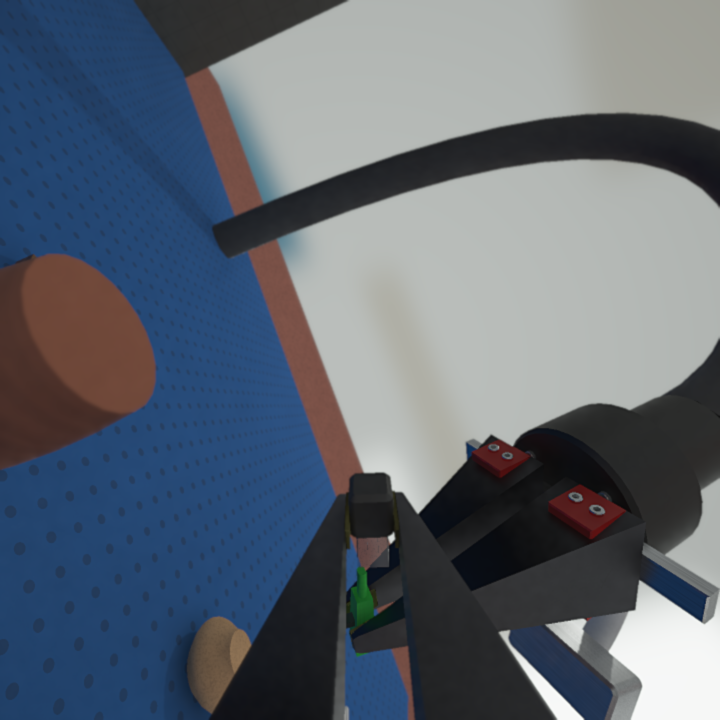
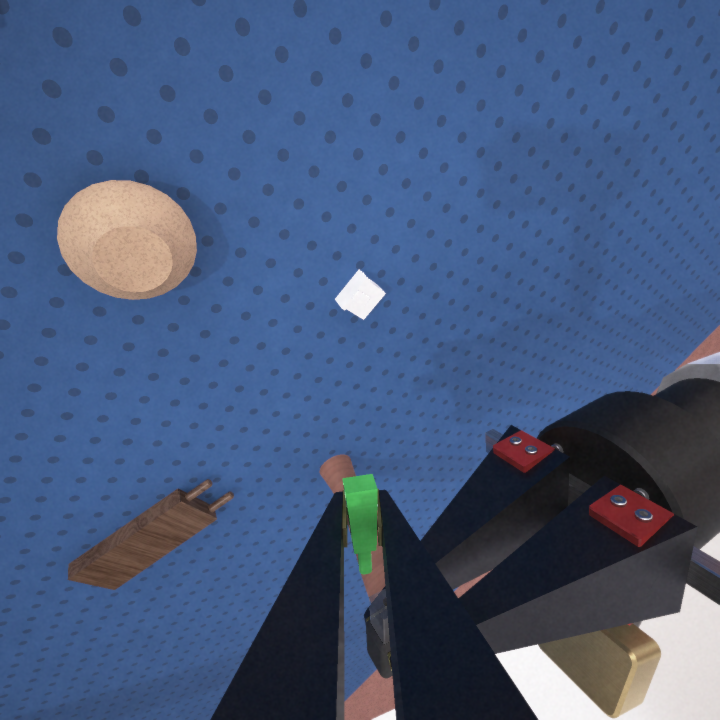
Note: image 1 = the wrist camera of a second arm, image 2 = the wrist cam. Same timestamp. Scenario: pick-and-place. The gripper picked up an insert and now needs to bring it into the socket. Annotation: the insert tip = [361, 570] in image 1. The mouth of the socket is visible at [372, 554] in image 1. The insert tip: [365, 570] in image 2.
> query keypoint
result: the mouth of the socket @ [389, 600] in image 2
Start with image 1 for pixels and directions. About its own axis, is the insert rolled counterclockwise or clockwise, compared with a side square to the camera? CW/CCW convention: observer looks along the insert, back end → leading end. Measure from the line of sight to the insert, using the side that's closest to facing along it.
clockwise
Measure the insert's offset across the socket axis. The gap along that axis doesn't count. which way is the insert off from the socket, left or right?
left
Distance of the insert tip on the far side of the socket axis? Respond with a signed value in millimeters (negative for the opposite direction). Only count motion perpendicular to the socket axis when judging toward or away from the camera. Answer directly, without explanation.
5.7
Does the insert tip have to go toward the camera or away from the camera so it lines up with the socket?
toward
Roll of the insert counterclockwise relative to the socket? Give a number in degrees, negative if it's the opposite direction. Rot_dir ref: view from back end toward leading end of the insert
-18
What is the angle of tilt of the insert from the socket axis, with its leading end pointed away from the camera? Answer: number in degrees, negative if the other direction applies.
0
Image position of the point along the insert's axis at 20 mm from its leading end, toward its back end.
[362, 619]
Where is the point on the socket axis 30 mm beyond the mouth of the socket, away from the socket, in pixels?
[376, 631]
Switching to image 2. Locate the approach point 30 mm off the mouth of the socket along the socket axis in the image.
[387, 520]
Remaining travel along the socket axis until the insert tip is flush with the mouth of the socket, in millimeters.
11.5 mm
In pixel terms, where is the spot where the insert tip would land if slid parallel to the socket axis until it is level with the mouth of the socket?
[367, 599]
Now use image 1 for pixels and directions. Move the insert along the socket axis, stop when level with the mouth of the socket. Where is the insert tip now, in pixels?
[359, 540]
